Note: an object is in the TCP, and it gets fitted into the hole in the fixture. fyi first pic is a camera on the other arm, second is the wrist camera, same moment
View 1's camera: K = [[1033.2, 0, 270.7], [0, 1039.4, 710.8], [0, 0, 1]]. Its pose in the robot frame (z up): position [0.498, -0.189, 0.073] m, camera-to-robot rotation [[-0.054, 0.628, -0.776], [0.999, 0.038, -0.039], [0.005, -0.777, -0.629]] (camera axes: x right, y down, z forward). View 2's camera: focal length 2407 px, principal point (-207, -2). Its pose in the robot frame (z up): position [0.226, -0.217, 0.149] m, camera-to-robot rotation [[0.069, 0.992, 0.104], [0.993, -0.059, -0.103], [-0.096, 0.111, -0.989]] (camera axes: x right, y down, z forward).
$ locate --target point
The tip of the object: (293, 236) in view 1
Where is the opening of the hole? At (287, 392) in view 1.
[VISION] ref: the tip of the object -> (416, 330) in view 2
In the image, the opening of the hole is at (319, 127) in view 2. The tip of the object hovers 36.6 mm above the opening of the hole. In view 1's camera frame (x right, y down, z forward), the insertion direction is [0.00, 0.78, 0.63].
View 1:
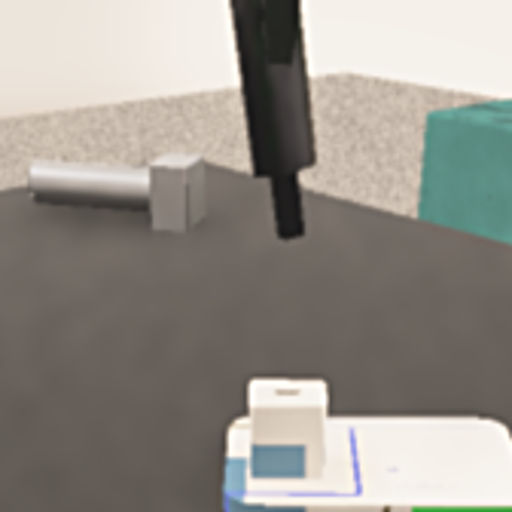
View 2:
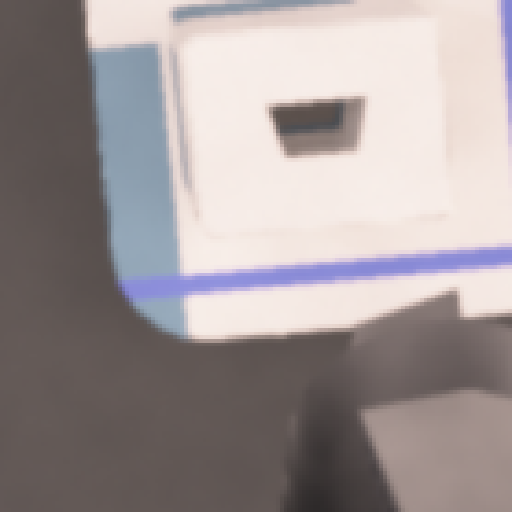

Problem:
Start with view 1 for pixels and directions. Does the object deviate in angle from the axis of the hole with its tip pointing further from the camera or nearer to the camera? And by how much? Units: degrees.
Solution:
3° further

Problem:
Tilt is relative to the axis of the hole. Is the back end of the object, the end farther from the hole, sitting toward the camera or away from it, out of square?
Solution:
Toward the camera

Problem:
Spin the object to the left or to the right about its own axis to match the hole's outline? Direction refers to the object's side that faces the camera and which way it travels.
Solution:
left

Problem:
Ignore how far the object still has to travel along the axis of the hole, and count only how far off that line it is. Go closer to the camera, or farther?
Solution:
Farther.

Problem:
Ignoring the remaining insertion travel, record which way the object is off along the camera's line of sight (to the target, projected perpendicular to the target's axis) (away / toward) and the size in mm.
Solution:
Toward, 6 mm

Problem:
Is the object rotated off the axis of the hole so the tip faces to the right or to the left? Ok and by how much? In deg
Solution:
8° right

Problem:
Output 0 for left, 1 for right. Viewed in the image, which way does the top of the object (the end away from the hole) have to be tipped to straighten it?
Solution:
1
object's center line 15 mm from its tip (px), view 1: (284, 160)
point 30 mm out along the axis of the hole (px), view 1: (289, 261)
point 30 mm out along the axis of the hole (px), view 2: (379, 210)
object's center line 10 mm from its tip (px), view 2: (419, 388)
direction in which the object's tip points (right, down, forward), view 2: [0.23, -0.17, 0.96]
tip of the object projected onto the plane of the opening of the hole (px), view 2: (335, 204)
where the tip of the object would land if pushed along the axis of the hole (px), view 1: (290, 401)

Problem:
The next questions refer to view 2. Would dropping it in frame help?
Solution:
No

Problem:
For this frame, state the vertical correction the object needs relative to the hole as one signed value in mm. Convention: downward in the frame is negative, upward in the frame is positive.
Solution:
+6 mm
